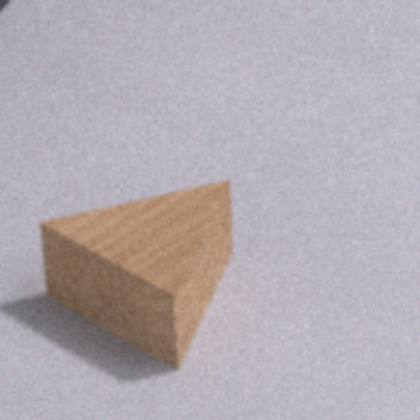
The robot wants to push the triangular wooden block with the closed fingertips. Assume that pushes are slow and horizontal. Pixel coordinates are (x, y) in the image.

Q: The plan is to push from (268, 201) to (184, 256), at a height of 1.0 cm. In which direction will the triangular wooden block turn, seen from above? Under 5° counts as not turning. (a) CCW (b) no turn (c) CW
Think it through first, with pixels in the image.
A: In the image, it goes mostly left.
The center of mass is at (150, 268). Projected to the push's height, it's at (151, 277).
The push's line passes through the center of mass.
Pushing left, through the center of mass, slides it with almost no turn.
Answer: b
